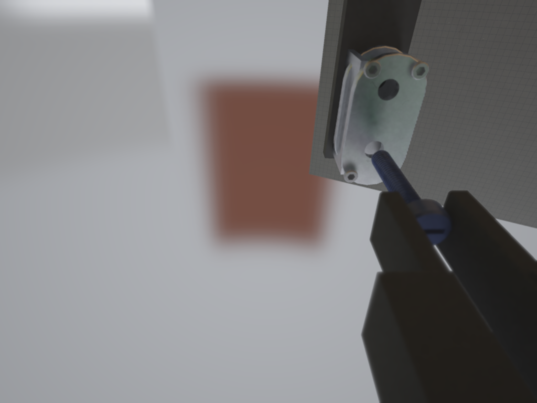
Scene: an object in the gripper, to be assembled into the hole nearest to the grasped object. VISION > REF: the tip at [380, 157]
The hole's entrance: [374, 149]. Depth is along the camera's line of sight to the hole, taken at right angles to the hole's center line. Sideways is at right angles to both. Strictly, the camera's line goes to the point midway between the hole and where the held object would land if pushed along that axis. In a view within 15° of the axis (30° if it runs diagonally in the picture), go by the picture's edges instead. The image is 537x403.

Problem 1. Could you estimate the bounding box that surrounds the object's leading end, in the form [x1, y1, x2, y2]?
[371, 149, 389, 165]
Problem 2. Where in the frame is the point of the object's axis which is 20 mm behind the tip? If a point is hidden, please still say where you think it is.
[395, 182]
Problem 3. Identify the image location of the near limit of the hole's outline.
[369, 142]
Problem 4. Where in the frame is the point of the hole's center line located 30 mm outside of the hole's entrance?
[397, 185]
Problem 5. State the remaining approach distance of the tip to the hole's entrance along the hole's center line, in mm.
6.0 mm
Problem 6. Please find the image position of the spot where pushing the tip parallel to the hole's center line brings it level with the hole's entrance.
[376, 151]
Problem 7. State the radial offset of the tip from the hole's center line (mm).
1.4
